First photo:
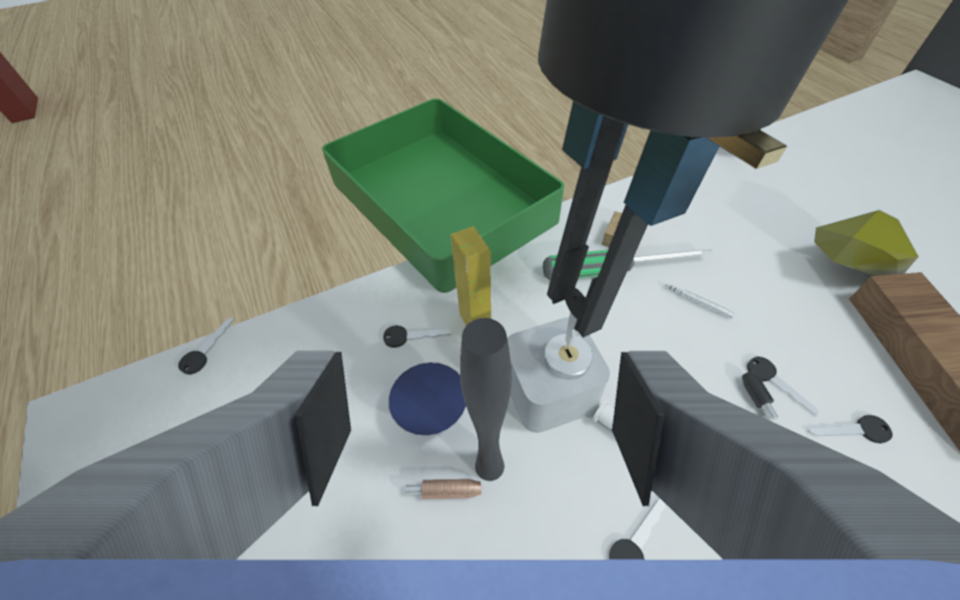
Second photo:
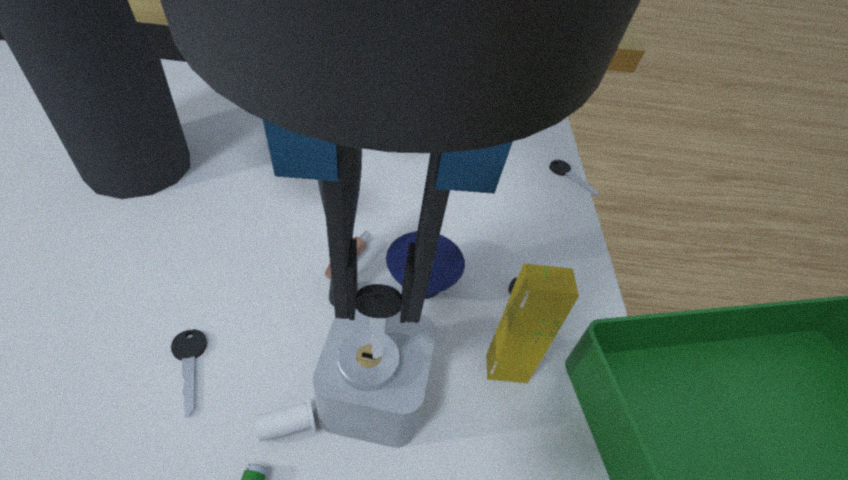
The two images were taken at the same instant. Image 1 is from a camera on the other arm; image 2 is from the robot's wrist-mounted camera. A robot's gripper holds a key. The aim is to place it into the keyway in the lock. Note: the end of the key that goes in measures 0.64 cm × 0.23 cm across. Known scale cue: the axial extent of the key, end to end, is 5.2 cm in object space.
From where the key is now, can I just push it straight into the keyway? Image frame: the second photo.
Not yet. Roll the key 10.6° clockwise, as seen from its top. Move the key 2.9 mm left and 2.0 mm farther from the camera. Then guide it straight in.
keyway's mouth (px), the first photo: (568, 353)
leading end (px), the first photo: (569, 345)
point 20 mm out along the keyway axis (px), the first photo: (572, 335)
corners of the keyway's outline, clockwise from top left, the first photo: (564, 349), (568, 348), (573, 357), (569, 358)
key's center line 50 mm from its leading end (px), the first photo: (578, 295)
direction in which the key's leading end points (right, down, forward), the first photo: [0.04, 0.60, 0.80]
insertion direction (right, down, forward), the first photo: [0.02, 0.61, 0.79]
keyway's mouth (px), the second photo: (368, 355)
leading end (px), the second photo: (375, 356)
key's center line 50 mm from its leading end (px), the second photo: (379, 289)
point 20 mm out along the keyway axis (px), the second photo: (369, 333)
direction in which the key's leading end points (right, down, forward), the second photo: [-0.11, 0.69, 0.71]
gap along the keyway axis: 3.4 mm
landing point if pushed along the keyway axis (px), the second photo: (374, 360)
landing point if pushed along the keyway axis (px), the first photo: (568, 348)

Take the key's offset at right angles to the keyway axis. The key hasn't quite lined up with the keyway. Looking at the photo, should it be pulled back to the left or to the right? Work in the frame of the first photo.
It should be pulled back to the right.

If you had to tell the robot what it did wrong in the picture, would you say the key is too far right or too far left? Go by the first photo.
I'd say it's too far left.

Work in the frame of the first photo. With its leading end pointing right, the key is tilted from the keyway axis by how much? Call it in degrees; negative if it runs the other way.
+1.2

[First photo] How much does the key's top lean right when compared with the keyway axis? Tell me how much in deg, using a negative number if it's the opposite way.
-1.2
